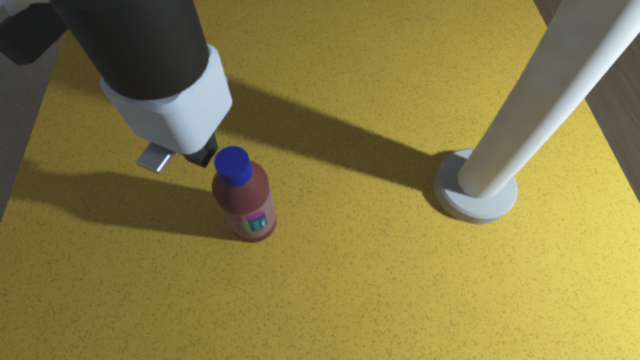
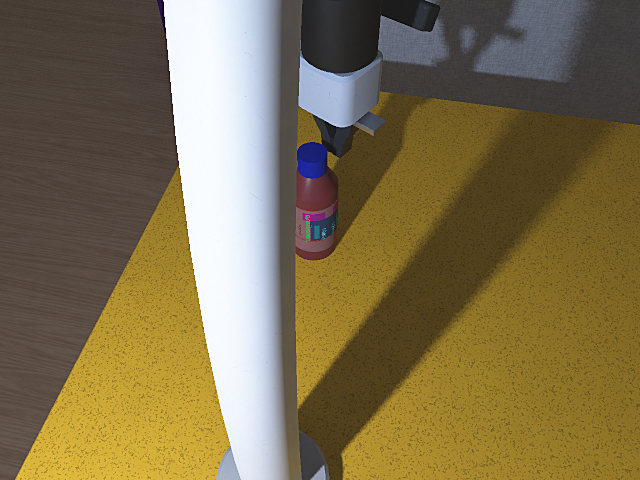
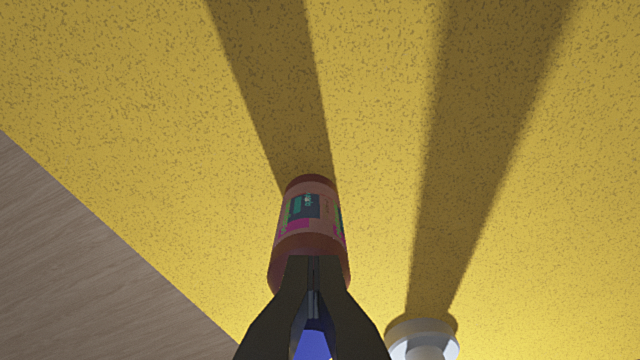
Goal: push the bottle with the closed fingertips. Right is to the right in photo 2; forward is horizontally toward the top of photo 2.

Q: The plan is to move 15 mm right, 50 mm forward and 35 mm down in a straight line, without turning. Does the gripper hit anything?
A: No.
